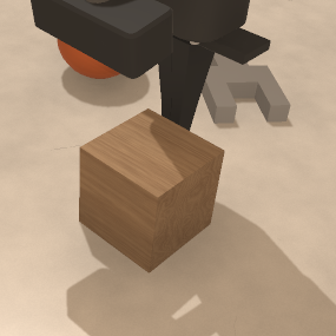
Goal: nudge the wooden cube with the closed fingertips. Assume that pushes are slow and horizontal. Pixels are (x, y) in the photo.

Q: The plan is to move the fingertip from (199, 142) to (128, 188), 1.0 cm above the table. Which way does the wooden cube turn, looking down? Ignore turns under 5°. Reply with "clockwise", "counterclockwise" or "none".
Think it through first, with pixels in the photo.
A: In the photo, it goes mostly left.
The center of mass is at (148, 187). Projected to the push's height, it's at (146, 210).
The push's line passes above the center of mass.
Pushing left, above the center of mass, turns it counterclockwise.
Answer: counterclockwise
